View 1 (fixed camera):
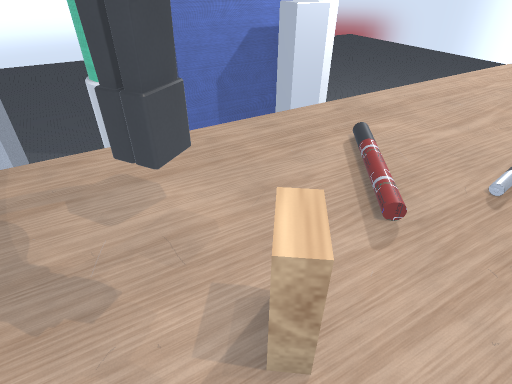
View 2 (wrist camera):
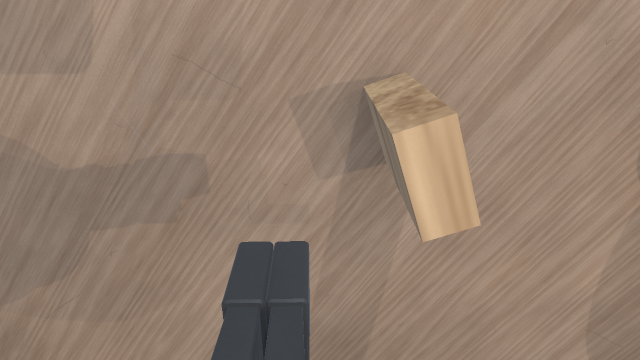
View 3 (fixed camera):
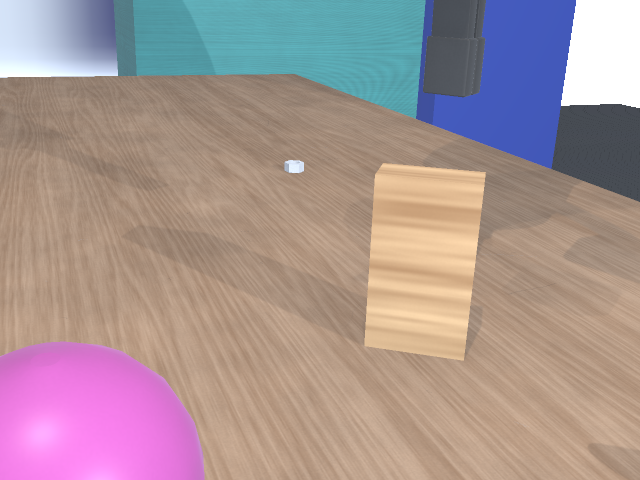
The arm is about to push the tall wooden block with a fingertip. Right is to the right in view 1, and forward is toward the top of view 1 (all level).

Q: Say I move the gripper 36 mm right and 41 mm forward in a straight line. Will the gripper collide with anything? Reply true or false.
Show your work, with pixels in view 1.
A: Path of the gripper's tip: [153, 152] to [260, 109]
Height above the table: 93 mm to 93 mm
Nothing is in the way.
Answer: false
